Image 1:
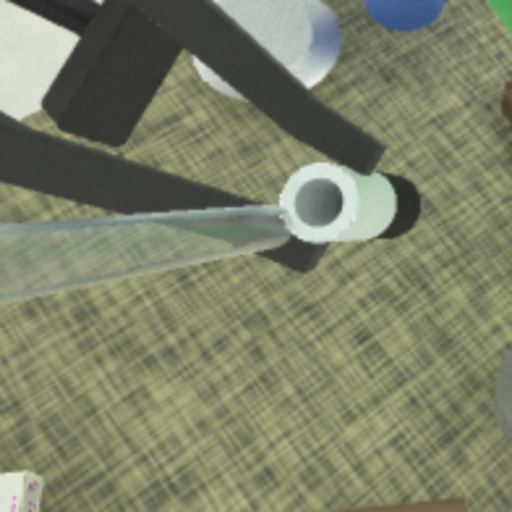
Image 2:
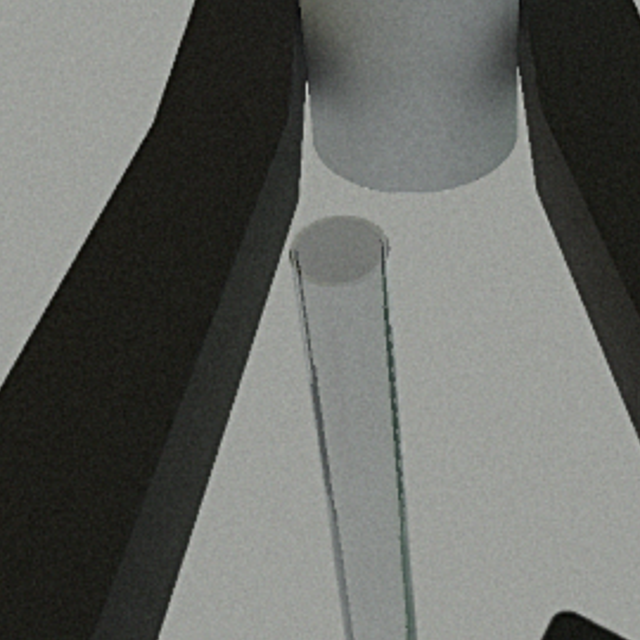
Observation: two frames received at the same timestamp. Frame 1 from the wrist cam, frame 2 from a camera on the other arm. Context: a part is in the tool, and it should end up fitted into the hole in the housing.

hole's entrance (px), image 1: [318, 202]
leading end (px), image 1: [271, 226]
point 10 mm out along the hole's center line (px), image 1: [302, 201]
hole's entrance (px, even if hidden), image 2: [414, 134]
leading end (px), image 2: [339, 250]
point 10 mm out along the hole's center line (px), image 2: [418, 213]
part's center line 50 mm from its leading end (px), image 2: [368, 520]
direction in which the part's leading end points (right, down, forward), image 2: [-0.06, -0.77, -0.64]
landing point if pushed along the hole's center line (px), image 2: [331, 152]
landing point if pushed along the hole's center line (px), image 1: [293, 226]

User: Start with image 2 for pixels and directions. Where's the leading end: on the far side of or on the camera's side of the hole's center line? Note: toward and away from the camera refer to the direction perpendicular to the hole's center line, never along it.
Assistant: camera's side

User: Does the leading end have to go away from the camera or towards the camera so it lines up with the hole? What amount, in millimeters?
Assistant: away, 2.2 mm

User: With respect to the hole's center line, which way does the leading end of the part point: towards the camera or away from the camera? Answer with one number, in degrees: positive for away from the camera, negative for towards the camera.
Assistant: -6

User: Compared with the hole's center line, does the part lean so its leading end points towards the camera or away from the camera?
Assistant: towards

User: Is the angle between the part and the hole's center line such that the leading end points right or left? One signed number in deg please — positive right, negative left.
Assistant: -1

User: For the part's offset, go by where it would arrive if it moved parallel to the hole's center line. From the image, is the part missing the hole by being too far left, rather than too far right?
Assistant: Yes

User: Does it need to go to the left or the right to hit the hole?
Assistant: right

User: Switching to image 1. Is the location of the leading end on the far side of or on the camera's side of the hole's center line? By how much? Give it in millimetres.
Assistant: far side, 6.1 mm

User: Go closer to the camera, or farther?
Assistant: Closer.
